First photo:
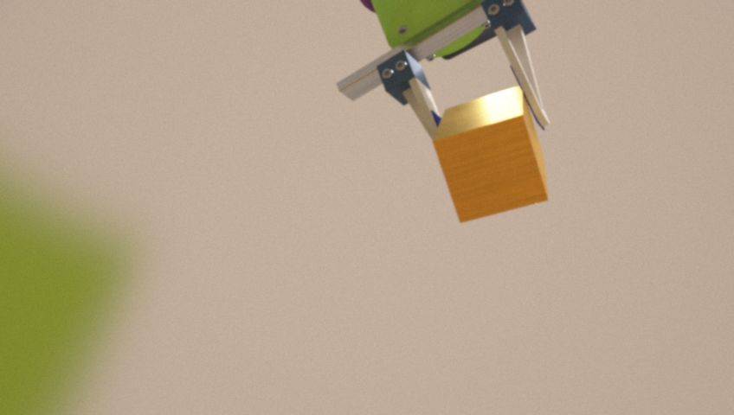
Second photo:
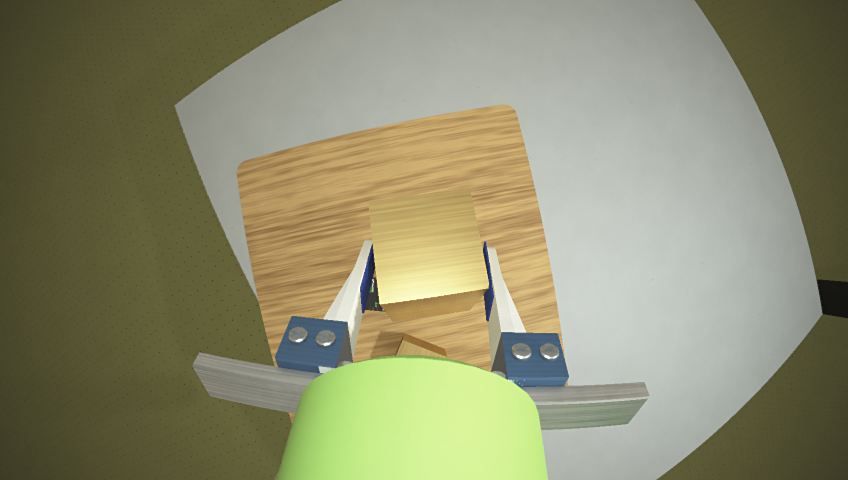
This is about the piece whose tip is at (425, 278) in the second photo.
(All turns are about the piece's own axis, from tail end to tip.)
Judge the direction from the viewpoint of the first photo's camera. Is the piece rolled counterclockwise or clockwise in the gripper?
clockwise
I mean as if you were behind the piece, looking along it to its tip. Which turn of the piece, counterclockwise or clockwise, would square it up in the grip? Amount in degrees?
12.2° clockwise
